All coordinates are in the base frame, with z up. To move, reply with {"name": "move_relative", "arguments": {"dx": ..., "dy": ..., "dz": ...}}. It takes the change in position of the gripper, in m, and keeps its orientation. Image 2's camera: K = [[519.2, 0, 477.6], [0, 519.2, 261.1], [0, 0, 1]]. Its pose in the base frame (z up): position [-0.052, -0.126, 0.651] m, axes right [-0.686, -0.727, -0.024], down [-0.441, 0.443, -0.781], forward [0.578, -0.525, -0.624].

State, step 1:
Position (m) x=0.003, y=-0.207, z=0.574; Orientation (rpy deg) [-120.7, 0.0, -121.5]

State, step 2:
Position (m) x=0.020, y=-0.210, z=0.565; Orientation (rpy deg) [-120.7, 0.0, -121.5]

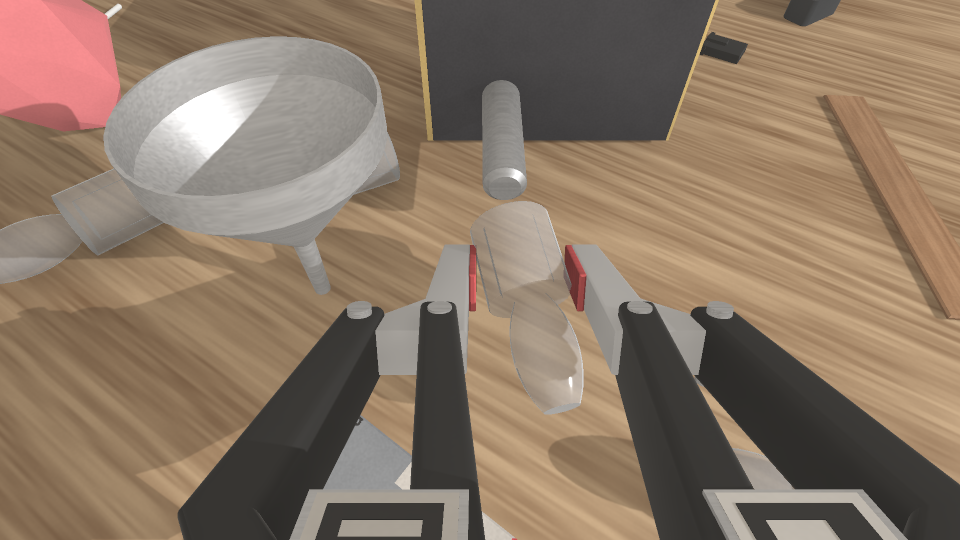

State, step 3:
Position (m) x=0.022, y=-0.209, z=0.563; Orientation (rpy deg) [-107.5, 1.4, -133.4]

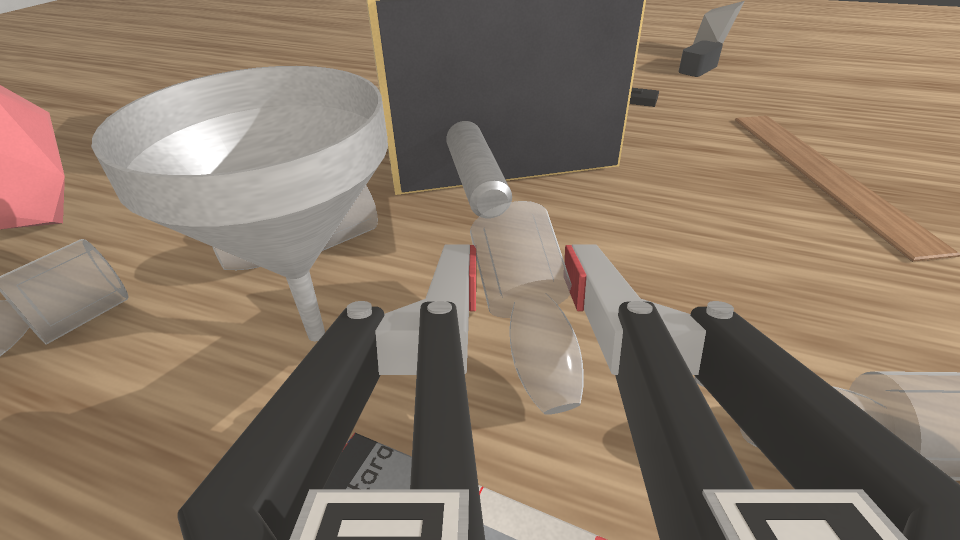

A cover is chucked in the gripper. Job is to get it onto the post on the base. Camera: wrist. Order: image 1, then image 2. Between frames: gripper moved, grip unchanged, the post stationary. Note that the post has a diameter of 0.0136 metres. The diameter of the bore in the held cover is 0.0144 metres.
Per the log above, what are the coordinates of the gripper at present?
x=0.022, y=-0.209, z=0.563

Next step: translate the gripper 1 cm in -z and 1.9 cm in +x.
{"name": "move_relative", "arguments": {"dx": 0.019, "dy": 0.000, "dz": -0.010}}

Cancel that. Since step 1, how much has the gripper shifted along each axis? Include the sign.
x=0.019, y=-0.002, z=-0.011
